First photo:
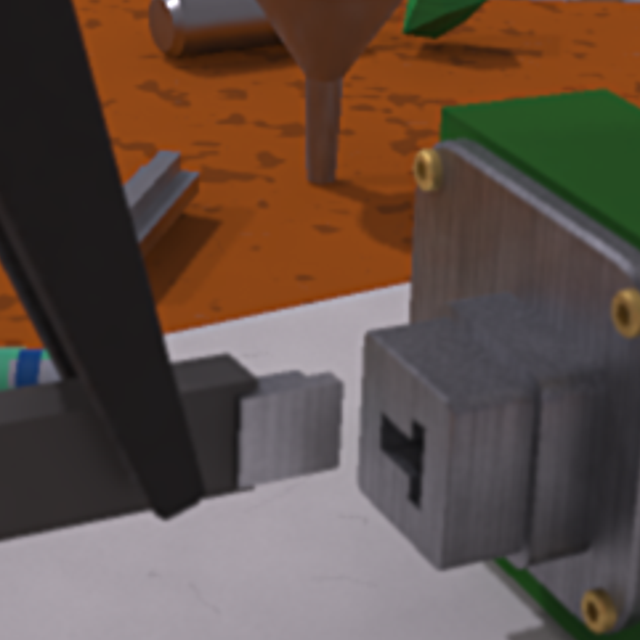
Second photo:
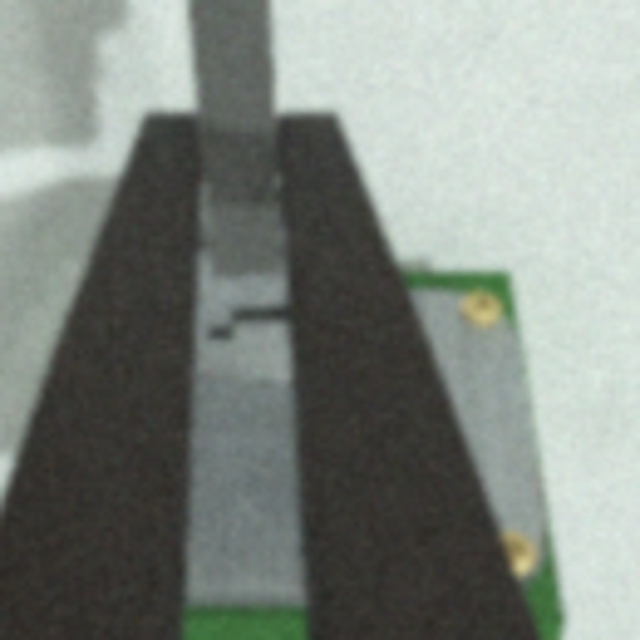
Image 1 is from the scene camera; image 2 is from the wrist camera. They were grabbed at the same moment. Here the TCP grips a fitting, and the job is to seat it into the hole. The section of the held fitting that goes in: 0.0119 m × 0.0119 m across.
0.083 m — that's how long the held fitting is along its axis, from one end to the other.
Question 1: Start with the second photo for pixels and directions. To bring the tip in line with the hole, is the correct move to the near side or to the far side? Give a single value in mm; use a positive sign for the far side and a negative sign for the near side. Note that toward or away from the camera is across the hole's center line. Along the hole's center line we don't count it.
+8.7
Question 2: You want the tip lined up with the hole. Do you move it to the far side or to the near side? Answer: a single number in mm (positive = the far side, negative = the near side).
+8.7
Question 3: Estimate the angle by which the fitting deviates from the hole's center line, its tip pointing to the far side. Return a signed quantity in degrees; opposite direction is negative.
+1.5
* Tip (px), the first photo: (320, 406)
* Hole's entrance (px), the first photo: (401, 449)
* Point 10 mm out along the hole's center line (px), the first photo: (331, 464)
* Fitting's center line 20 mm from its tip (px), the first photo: (171, 433)
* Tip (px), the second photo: (250, 292)
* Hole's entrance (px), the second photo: (252, 306)
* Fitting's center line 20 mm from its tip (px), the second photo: (243, 176)
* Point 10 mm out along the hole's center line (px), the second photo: (252, 253)
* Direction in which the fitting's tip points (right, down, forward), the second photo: [0.05, 0.75, 0.66]
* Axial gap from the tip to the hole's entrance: 11.8 mm
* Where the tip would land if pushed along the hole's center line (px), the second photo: (250, 355)
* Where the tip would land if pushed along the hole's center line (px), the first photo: (404, 390)
